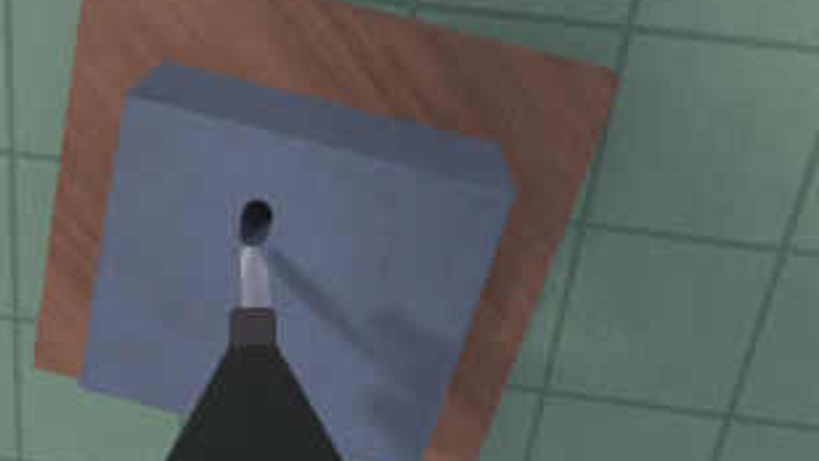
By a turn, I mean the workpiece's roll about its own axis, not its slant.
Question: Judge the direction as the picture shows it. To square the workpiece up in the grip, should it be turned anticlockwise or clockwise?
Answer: Clockwise
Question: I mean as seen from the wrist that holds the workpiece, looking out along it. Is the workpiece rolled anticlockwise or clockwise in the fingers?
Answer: Anticlockwise
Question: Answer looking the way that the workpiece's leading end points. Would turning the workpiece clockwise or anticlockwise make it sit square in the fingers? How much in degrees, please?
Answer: 28.1° clockwise
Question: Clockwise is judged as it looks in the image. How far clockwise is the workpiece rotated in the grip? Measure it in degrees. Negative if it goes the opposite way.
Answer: -28.1
